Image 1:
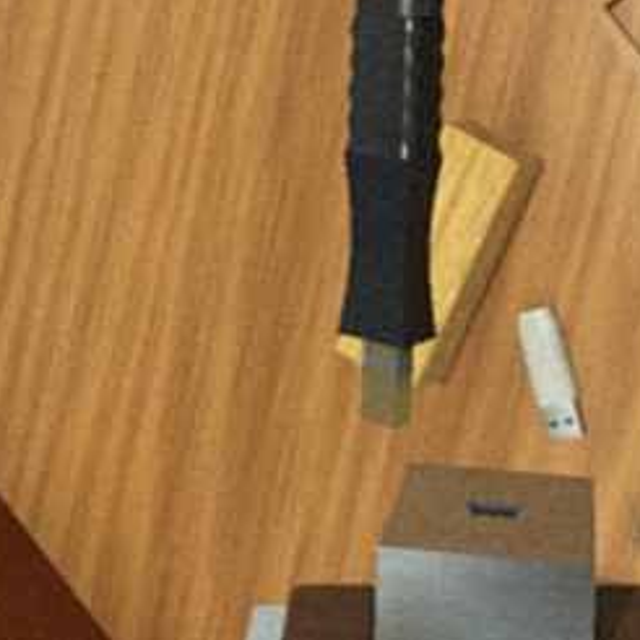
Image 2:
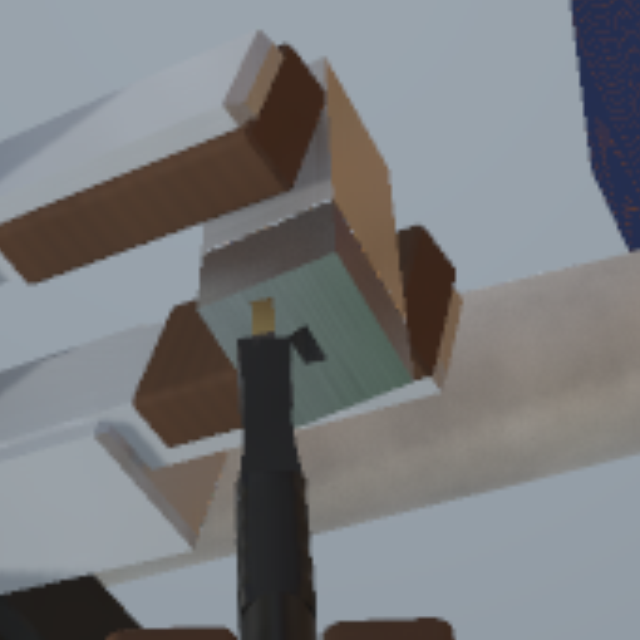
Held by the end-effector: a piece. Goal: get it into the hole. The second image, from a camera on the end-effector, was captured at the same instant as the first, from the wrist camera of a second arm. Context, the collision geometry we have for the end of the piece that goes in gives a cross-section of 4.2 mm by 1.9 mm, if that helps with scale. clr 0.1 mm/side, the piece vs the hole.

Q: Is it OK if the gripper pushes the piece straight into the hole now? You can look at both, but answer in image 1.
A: Not yet. Swing the piece's back end 3 deg nearer to the camera, pivoting on its leading end. Roll it 26 deg anticlockwise, as seen from its back end. Shift the piece 9 mm to the right and 2 mm nearer to the camera. Then slide it straight in.

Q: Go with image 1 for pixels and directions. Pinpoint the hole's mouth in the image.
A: [493, 509]

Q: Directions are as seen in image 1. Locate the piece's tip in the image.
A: [383, 421]

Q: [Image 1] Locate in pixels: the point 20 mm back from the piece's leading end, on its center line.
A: [392, 179]

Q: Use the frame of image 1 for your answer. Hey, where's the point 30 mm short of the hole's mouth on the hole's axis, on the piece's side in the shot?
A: [507, 144]

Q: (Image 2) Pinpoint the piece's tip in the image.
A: [262, 316]

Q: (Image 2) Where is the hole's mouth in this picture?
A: [306, 346]

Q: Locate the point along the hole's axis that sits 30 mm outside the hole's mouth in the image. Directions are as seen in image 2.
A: [312, 617]

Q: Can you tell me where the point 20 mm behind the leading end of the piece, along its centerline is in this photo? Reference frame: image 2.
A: [270, 488]

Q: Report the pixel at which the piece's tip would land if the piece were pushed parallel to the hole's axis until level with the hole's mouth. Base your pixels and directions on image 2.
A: [263, 270]

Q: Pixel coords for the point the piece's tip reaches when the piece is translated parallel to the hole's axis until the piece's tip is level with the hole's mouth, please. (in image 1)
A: [381, 497]
